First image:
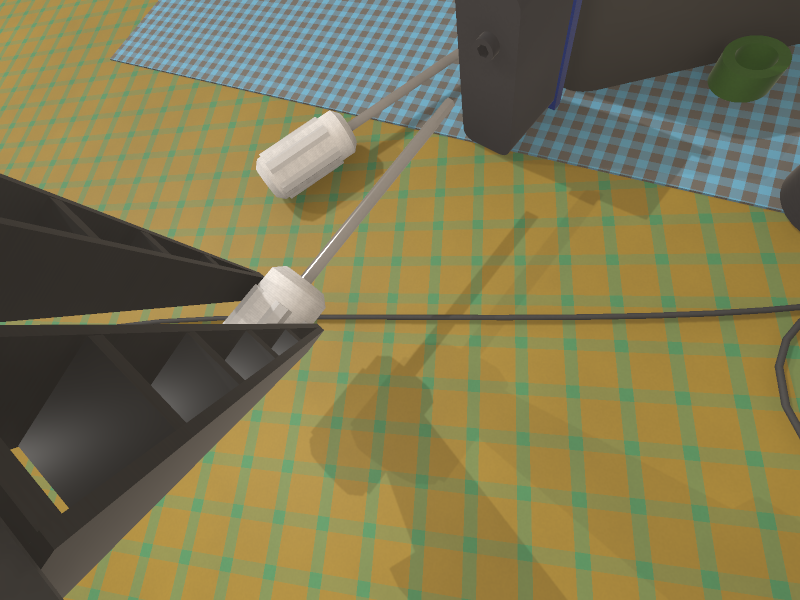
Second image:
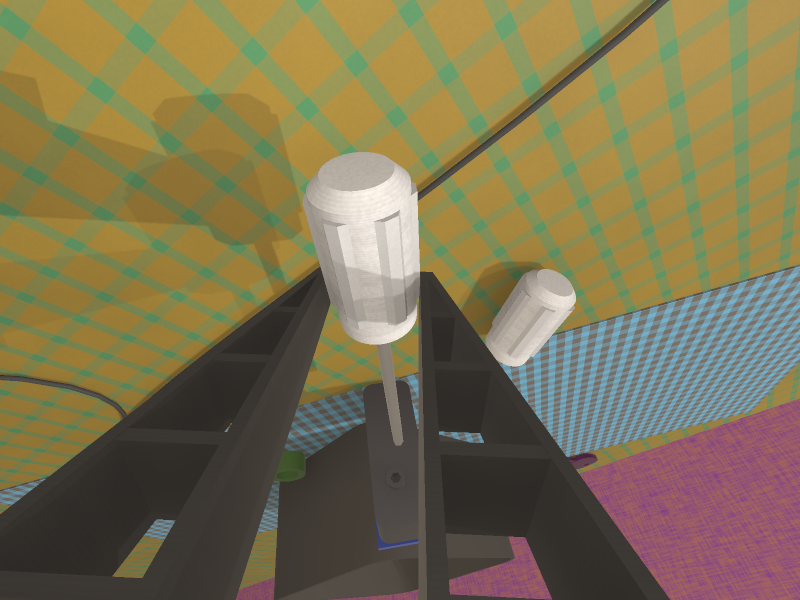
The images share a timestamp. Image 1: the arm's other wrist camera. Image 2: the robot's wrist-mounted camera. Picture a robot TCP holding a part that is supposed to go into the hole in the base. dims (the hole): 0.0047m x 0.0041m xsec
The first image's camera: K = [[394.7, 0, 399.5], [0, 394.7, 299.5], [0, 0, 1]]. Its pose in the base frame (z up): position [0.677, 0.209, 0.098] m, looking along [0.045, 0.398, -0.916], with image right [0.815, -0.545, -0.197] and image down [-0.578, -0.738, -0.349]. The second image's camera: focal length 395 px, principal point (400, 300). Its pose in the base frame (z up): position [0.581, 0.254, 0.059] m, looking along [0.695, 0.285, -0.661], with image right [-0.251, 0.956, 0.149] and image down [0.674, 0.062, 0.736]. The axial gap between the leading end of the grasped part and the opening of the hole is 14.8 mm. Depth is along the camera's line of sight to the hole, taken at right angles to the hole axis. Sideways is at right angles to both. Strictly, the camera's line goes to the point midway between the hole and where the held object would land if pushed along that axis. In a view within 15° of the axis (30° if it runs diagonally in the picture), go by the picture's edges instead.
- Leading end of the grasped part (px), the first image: (450, 102)
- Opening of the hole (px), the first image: (482, 51)
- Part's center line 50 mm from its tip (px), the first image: (362, 210)
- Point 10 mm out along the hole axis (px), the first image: (464, 71)
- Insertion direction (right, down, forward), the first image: [0.64, -0.75, 0.15]
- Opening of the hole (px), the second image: (395, 477)
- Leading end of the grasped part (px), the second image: (398, 441)
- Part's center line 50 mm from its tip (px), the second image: (388, 378)
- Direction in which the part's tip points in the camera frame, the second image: [0.06, 0.68, 0.73]
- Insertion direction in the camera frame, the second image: [0.02, 0.67, 0.75]
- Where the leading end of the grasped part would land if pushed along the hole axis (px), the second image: (399, 454)
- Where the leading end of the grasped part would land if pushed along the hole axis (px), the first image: (476, 73)

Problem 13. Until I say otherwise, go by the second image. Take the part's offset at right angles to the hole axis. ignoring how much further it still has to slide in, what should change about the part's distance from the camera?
make it closer

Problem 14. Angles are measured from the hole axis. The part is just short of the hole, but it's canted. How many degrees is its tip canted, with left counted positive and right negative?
-3°

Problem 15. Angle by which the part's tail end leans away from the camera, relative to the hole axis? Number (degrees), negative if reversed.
1
